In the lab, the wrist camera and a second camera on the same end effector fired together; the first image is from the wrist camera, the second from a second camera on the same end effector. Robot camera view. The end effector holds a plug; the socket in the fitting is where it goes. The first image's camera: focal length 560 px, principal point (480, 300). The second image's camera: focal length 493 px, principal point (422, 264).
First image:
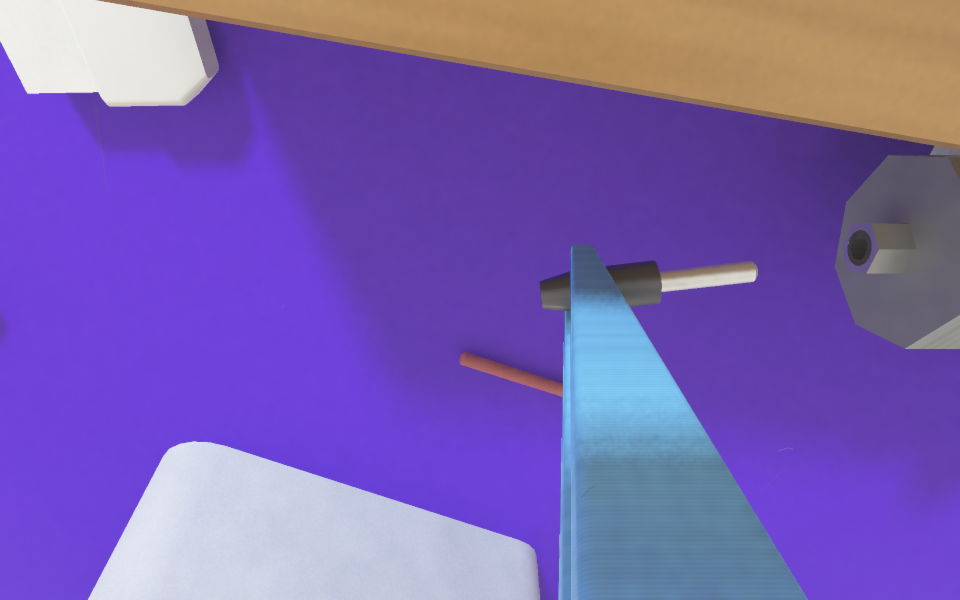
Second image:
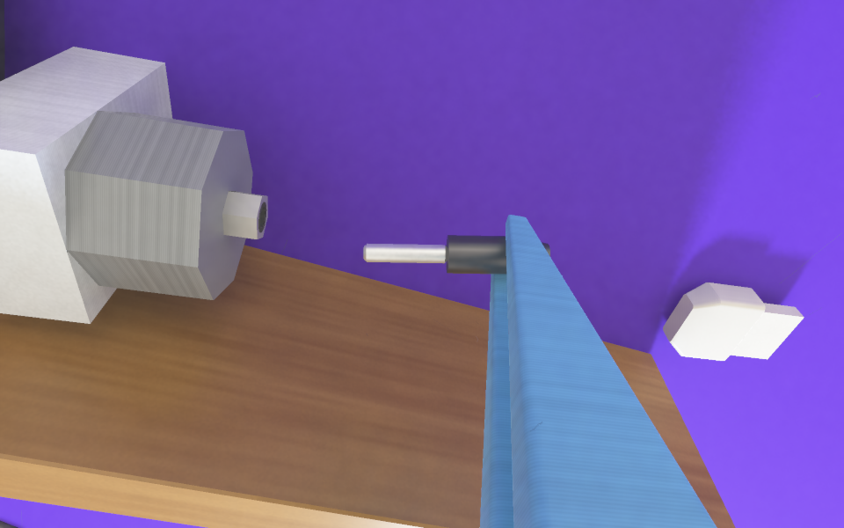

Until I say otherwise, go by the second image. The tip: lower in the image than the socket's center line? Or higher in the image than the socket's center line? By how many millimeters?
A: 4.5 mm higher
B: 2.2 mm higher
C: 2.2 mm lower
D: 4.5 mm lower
D
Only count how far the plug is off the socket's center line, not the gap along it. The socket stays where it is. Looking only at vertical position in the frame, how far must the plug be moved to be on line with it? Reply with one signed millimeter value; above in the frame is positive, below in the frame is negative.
+4.5 mm
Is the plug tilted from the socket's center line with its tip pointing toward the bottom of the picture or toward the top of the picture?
Down
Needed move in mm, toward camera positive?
-6.2 mm
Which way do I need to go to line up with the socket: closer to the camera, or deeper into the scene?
Deeper into the scene.
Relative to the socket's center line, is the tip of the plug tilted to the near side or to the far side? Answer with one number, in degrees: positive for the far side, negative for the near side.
5
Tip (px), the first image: (754, 270)
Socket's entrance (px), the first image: (859, 248)
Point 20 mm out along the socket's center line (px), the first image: (757, 248)
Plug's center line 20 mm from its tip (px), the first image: (645, 283)
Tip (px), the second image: (364, 252)
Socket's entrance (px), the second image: (262, 217)
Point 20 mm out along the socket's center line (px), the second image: (352, 230)
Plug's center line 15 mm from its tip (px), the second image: (433, 253)
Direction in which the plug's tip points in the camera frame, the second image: [-1.00, -0.02, -0.02]
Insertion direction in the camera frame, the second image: [-0.98, -0.14, -0.11]
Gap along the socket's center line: 23.4 mm
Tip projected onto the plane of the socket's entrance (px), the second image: (253, 237)
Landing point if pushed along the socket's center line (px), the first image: (881, 270)
